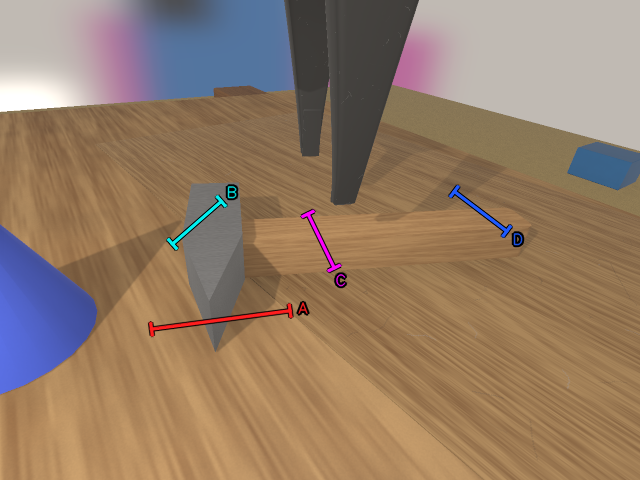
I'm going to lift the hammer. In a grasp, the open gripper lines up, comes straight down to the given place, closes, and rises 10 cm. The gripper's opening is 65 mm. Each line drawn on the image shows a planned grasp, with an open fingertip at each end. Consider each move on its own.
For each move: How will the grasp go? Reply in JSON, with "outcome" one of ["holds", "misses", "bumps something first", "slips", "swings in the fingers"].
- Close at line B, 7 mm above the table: {"outcome": "slips"}
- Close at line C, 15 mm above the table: {"outcome": "swings in the fingers"}
